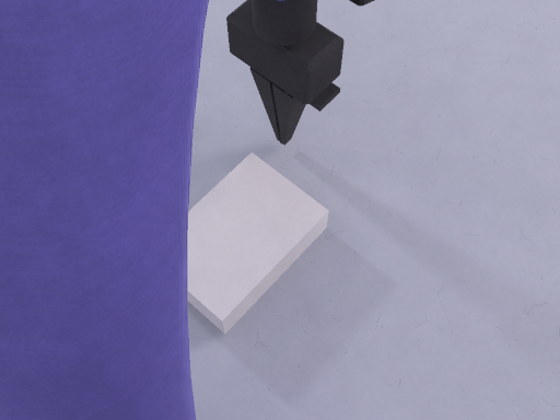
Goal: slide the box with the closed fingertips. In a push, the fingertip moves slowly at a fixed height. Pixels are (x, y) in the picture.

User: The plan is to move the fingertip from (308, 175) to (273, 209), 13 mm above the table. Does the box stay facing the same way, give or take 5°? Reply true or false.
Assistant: true
